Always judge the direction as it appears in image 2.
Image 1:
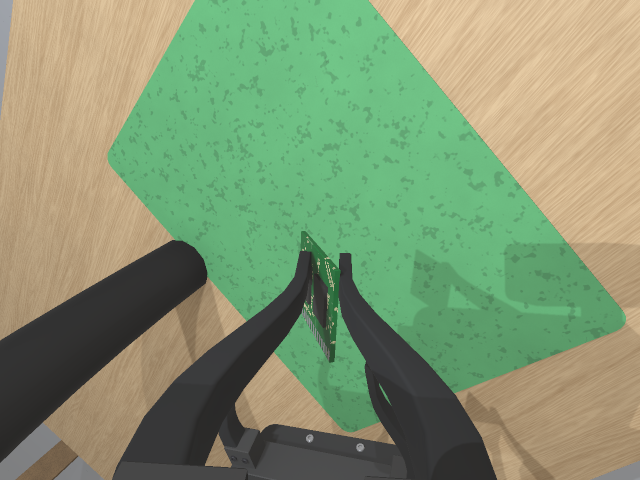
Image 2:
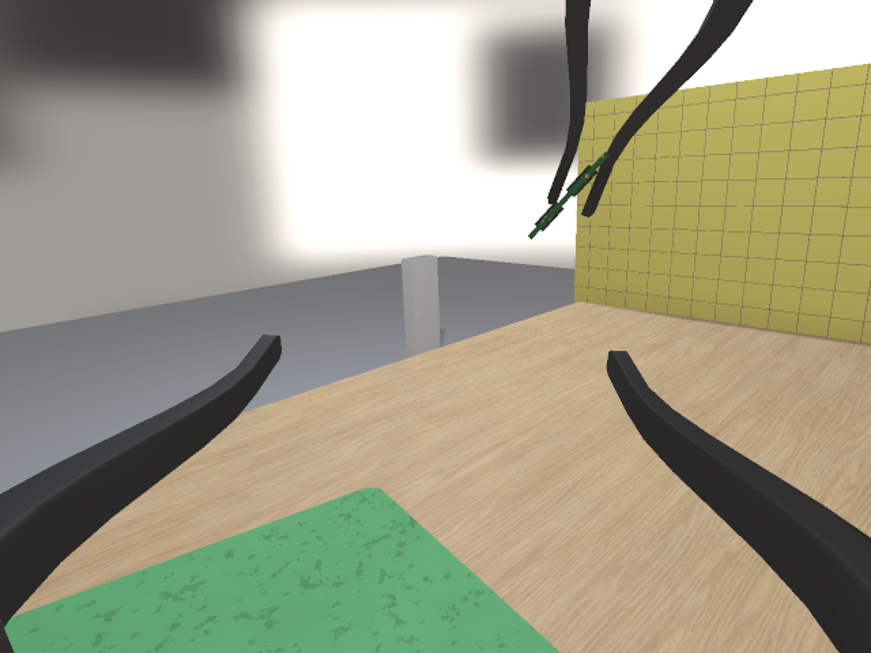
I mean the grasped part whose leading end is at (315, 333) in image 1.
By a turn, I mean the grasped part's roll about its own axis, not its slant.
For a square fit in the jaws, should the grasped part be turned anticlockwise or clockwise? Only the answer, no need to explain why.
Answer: Anticlockwise
